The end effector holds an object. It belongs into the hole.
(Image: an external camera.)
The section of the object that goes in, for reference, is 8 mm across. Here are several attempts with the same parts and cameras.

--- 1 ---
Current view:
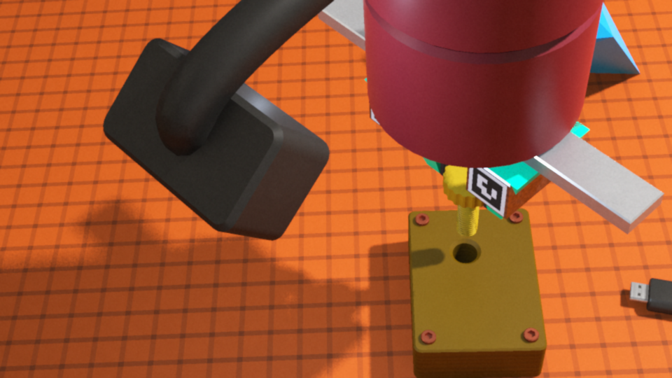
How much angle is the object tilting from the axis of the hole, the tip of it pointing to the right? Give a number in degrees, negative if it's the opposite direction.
0
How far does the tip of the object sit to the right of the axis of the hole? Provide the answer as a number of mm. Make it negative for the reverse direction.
0.0
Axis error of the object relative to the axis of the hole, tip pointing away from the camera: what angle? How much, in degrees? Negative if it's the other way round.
0
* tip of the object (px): (466, 229)

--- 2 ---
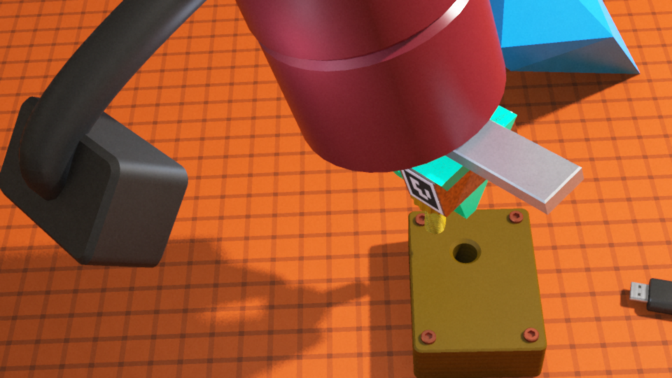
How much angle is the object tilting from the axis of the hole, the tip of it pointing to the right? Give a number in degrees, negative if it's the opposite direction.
-1
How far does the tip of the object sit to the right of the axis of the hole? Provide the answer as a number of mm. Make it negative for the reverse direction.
-12.0
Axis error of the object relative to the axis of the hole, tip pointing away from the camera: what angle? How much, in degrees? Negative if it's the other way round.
7
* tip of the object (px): (434, 225)

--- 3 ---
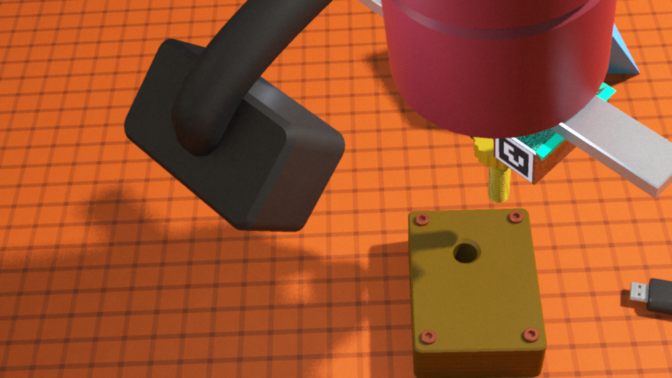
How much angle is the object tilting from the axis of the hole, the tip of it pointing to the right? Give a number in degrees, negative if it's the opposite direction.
2
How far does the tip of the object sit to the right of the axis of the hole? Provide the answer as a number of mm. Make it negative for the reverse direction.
10.7
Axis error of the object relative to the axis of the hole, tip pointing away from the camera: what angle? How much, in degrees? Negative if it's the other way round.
-2
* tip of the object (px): (498, 195)

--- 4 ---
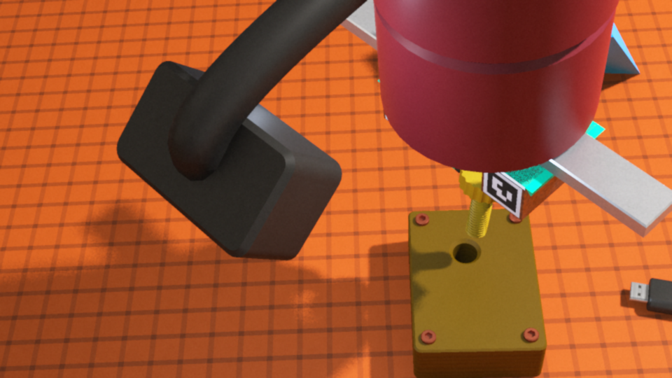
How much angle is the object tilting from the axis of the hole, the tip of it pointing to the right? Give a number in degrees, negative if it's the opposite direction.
-5
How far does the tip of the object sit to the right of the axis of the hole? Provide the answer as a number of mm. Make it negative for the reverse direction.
3.4
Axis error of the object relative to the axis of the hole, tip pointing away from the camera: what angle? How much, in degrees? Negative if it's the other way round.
-6
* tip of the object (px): (475, 231)

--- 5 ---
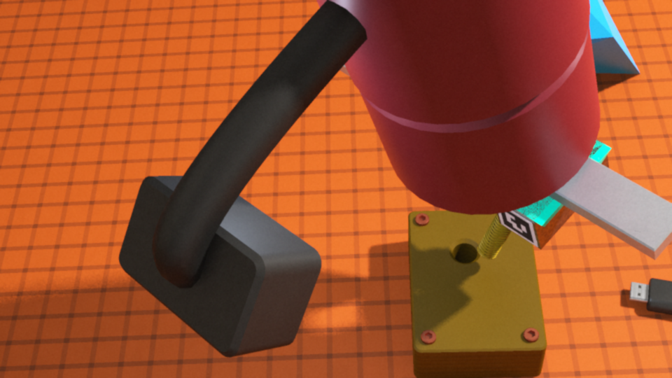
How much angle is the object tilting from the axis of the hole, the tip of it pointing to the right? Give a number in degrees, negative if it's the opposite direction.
-19
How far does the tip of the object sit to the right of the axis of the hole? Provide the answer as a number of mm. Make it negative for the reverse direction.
8.1
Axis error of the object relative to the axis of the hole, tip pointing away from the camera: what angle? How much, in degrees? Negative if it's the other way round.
-10
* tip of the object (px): (486, 252)

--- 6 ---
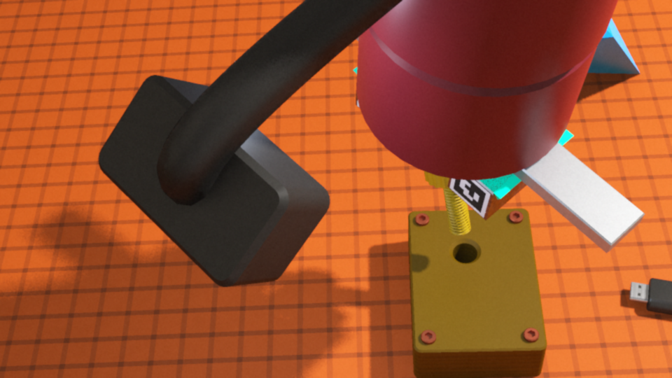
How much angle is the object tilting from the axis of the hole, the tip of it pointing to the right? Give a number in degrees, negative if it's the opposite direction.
10
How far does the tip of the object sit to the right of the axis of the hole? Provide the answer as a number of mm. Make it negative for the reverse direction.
-2.3
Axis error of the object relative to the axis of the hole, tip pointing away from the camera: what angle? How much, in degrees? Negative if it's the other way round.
-17
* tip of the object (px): (460, 229)

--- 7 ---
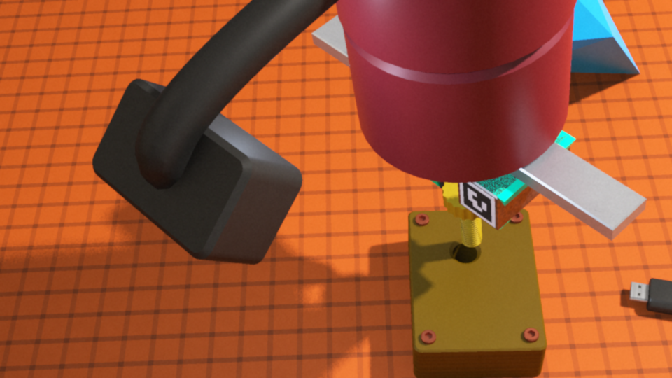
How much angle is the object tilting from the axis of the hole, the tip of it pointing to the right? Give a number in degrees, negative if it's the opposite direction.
5
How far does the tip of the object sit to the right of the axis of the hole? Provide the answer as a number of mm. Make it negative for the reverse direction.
2.1
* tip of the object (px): (471, 239)

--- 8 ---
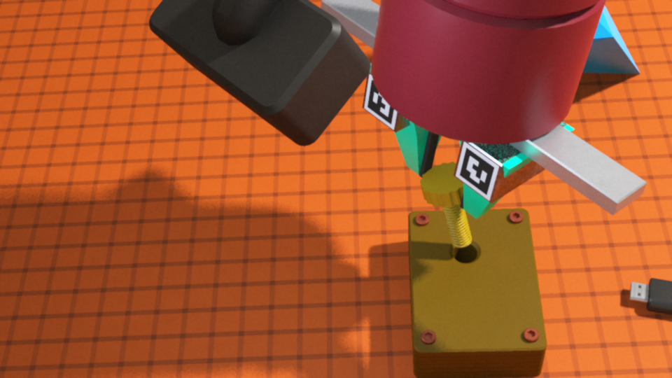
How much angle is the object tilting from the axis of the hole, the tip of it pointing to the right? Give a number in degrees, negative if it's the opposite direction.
14
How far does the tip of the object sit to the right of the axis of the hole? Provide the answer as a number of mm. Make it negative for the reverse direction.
-1.4
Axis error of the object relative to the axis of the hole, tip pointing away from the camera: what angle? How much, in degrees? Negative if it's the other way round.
-13
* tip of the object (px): (462, 241)
